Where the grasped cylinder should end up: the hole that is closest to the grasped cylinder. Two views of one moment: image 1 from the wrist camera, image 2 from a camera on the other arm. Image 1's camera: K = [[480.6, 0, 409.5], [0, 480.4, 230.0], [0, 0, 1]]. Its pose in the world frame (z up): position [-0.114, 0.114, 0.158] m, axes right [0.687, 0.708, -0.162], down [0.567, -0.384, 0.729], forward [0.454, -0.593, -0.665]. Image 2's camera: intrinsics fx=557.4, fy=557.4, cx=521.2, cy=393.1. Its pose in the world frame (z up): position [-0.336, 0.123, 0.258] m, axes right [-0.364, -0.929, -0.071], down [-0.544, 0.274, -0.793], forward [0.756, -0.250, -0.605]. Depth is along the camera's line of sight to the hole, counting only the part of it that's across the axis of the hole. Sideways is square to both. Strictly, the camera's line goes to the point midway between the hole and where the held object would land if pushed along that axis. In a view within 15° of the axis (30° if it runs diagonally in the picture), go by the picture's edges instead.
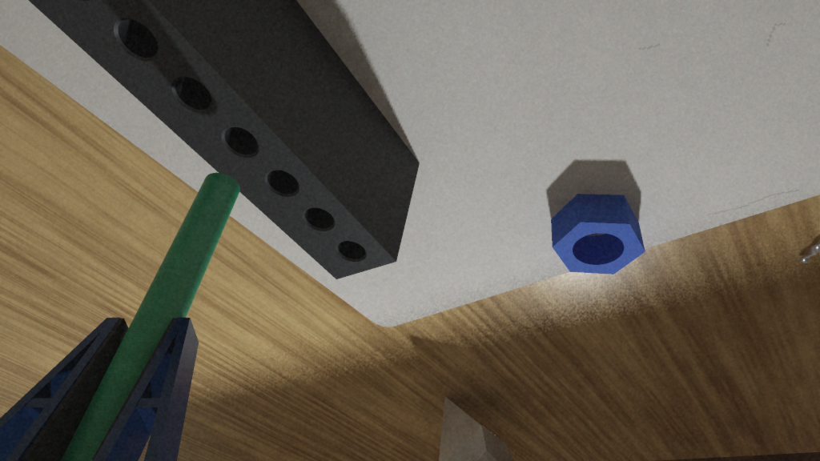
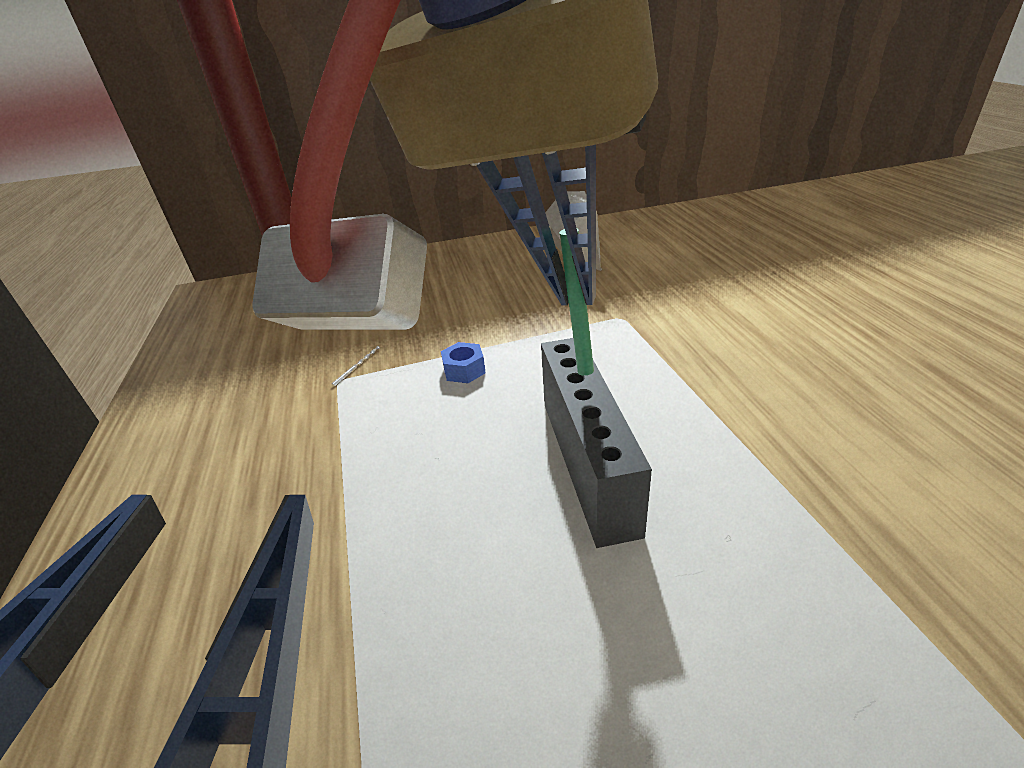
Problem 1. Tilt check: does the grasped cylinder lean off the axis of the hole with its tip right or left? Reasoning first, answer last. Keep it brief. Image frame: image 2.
Tip at x=585, y=371
50 mm back along its center line: x=576, y=293
If it were straight, that would be at x=585, y=294
The difference has a component of 9.3 px left
At about 1.89 px/mm, that's 9.3 / 1.89 = 4.9 mm
Its rear end leans asin(4.9 / 50) = 6° that way, so its tip points right
Answer: right
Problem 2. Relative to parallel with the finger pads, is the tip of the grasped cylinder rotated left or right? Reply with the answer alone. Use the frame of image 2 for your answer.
left
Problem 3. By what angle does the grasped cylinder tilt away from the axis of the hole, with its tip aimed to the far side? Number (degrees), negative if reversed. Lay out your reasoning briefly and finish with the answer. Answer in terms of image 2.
Tip at x=585, y=371
50 mm back along its center line: x=576, y=293
If it were straight, that would be at x=585, y=294
The difference has a component of 1.7 px to the far side
At about 0.88 px/mm, that's 1.7 / 0.88 = 1.9 mm
Its rear end leans asin(1.9 / 50) = 2° that way, so its tip points to the near side
Answer: -2
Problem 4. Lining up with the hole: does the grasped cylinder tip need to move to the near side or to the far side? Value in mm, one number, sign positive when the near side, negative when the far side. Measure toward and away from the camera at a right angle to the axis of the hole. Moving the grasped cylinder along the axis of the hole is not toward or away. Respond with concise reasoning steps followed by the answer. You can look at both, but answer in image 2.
Image 2: tip at x=585, y=371, hole at x=583, y=394
Image 1: tip at x=222, y=185, hole at x=240, y=142
Let g be the gap along the axis, d the offset away from image 2's camera, and s the offset to the right in image 2
s ≈ 1.5 mm
In image 2 it looks 13.7 mm out along the axis: 0.79 g + 0.61 d = 13.7
In image 1 it looks 2.2 mm across the axis (right is positive): 0.83 d - 0.56 s = 2.2
Solving: g = 14.5 mm, d = 3.7 mm
Answer: +3.7
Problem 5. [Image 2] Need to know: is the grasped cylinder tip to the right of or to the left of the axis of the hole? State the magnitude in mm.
1.5 mm right
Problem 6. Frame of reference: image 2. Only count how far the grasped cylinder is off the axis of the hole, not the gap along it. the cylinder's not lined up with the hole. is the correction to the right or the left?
to the left
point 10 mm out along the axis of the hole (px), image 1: x=226, y=164
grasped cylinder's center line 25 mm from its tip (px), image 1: x=189, y=255
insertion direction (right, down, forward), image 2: [0.07, 0.79, 0.60]
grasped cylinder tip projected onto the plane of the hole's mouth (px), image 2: x=585, y=390
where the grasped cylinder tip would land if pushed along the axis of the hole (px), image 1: x=242, y=153
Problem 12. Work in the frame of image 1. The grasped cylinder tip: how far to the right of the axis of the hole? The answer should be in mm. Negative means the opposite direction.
+2.2
